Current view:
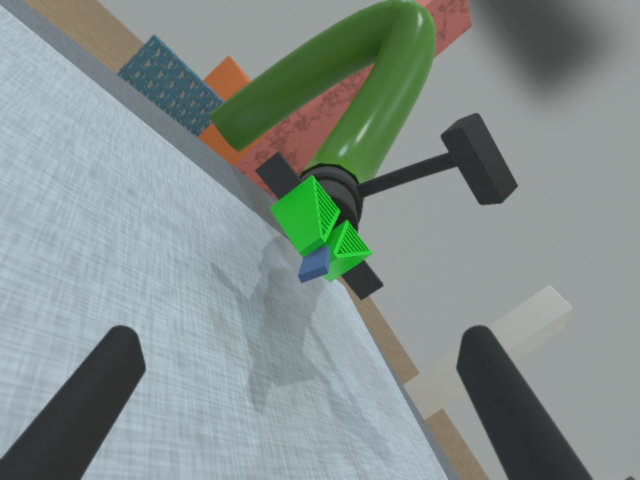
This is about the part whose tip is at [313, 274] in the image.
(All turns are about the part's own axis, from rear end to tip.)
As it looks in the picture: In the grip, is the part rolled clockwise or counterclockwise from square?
clockwise
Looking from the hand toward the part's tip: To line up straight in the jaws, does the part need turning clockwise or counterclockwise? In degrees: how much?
clockwise, 15 degrees
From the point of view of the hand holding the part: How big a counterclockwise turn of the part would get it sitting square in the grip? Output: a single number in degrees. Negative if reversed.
-15
